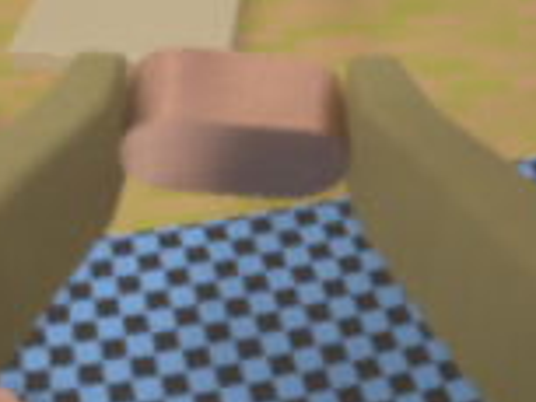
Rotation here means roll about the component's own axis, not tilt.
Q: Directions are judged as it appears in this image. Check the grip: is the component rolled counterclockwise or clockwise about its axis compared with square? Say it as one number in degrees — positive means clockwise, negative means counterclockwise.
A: 7

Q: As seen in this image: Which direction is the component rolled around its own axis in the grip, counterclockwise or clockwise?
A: clockwise

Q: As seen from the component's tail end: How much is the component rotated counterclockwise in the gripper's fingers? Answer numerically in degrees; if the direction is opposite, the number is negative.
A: -7

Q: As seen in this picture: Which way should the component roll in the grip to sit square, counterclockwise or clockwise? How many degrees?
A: counterclockwise, 7 degrees
